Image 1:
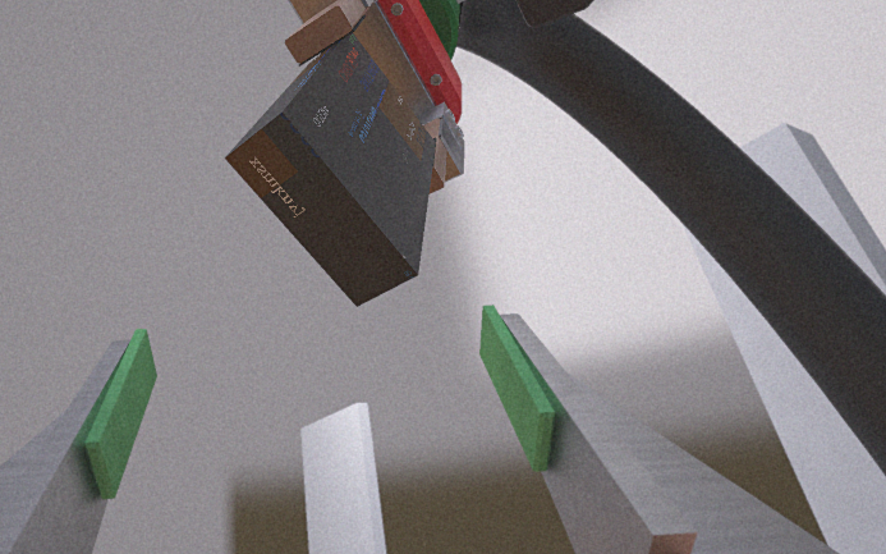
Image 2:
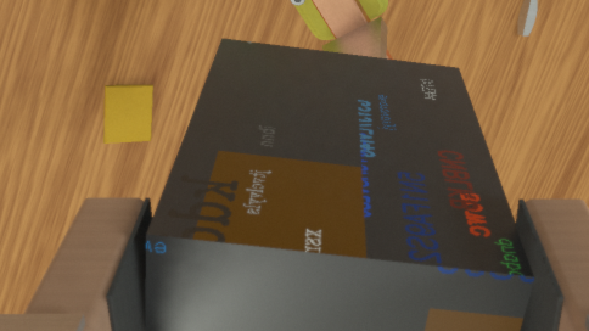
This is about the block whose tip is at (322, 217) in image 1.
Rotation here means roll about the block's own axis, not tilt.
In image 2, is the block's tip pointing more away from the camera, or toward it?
away
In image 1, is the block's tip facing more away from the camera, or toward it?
toward
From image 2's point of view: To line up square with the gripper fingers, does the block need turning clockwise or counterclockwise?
counterclockwise
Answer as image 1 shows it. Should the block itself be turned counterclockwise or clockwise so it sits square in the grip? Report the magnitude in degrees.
clockwise, 7 degrees
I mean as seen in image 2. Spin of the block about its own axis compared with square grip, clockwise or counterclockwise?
clockwise
